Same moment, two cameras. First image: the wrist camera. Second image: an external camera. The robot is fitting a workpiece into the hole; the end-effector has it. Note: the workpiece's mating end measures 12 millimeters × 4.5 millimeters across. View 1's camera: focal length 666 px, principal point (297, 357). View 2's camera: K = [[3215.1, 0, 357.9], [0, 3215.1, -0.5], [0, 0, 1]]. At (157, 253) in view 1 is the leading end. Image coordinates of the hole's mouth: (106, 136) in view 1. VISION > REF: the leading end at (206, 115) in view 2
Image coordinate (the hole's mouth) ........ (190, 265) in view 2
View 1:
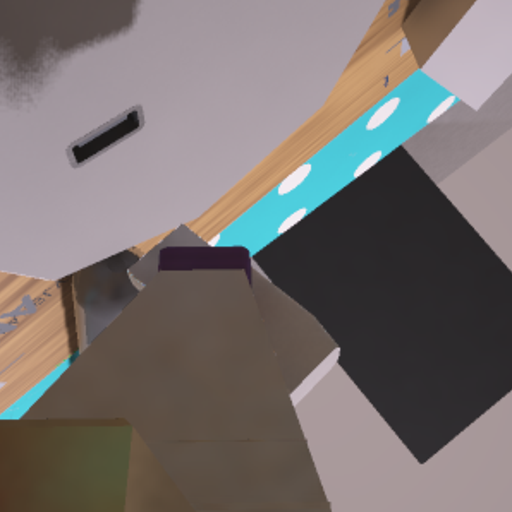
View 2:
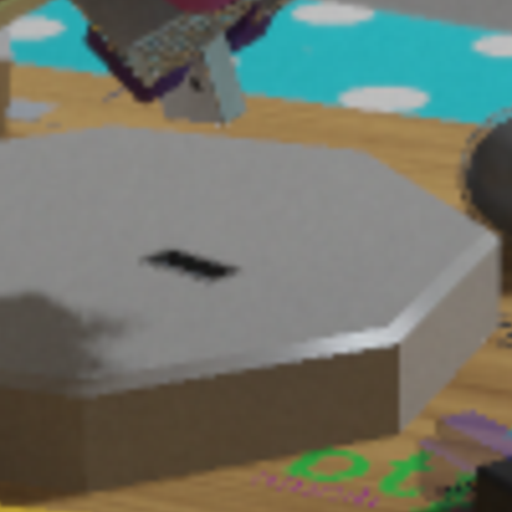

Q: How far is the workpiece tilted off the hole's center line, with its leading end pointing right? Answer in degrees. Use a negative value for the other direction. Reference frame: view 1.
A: -11
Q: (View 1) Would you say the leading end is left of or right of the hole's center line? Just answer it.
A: left
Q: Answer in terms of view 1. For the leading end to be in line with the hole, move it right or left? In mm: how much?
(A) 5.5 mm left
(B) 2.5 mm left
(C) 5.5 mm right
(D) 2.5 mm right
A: C
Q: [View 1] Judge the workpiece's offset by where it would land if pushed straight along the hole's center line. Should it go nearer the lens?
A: No
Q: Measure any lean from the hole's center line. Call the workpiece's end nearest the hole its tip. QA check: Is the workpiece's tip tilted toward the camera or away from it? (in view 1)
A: The tip is tilted 11° away from the camera.
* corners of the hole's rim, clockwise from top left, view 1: (71, 148), (136, 108), (139, 126), (77, 164)
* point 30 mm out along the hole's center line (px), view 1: (215, 272)
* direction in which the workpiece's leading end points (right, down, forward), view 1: [-0.74, -0.61, 0.28]
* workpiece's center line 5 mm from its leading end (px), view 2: (196, 81)
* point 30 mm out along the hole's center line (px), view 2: (185, 49)
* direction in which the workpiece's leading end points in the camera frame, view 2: [0.26, 0.92, 0.30]
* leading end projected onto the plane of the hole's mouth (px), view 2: (210, 279)
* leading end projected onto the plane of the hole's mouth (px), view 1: (73, 148)
